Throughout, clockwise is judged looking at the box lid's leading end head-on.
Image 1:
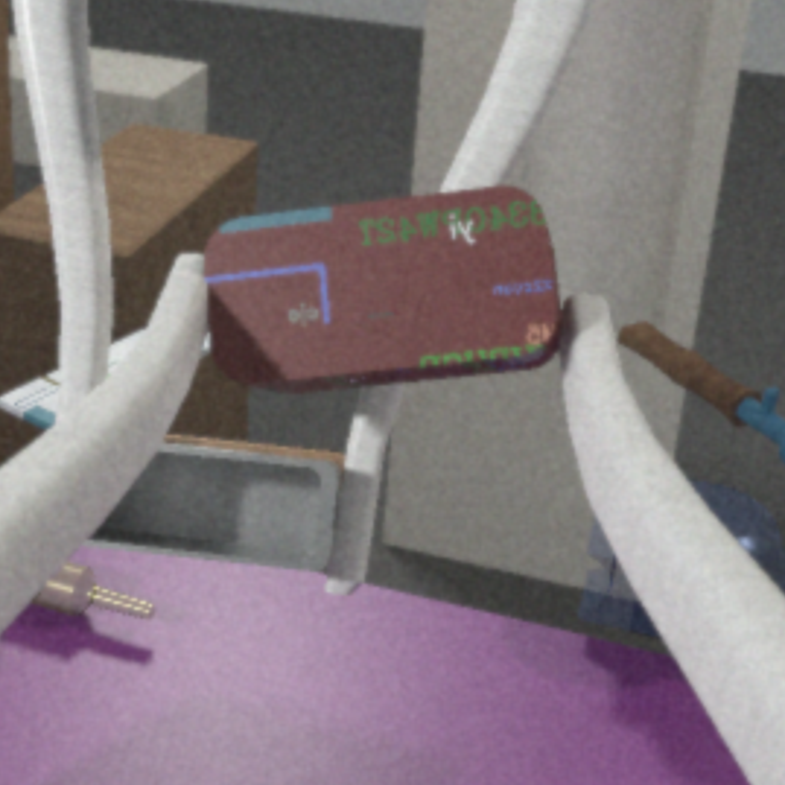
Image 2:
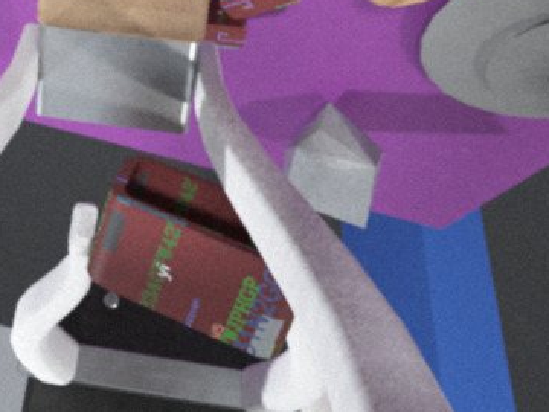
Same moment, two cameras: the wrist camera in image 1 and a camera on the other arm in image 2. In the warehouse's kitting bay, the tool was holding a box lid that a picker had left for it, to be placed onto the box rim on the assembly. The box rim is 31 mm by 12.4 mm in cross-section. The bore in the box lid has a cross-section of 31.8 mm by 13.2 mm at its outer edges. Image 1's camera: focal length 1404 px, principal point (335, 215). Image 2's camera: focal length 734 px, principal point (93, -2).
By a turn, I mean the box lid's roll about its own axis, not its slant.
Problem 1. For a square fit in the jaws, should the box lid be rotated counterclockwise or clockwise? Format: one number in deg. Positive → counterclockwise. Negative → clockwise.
11

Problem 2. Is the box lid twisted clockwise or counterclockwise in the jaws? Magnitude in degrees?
11 deg clockwise
